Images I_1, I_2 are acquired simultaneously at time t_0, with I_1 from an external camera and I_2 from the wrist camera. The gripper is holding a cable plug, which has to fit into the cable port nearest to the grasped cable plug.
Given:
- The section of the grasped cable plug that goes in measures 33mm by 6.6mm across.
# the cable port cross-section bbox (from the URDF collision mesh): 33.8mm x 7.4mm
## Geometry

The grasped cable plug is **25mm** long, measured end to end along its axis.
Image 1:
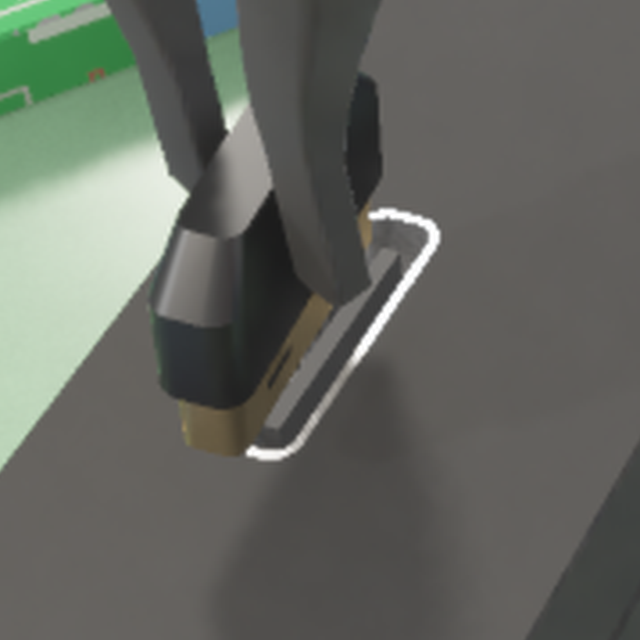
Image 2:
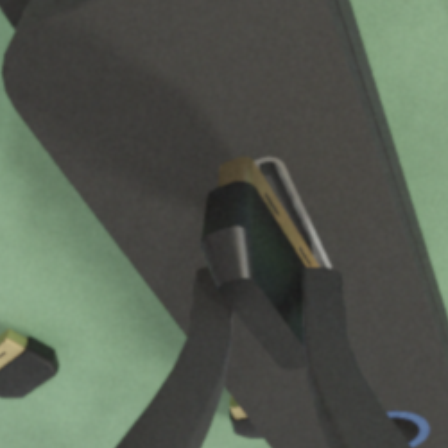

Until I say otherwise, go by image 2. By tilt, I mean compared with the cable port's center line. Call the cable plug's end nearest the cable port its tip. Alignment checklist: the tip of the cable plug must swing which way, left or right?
left

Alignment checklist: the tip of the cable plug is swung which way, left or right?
right

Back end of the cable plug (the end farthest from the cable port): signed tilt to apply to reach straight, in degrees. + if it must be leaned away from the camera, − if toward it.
-2°

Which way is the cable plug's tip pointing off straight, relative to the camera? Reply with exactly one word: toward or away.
toward

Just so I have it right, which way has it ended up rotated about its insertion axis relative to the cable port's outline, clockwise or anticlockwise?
Anticlockwise

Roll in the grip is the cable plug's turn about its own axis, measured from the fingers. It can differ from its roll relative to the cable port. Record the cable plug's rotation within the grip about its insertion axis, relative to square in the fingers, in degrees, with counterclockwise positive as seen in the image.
+27°

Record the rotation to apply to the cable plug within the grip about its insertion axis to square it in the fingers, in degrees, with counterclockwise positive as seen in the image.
-27°

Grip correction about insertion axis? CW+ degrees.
+27°

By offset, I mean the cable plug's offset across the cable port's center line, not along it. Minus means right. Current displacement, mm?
3 mm

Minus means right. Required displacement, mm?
-3 mm

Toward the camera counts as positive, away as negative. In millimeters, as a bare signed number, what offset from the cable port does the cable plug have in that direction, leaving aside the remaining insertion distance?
8

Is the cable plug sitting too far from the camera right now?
No

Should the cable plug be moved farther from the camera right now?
Yes
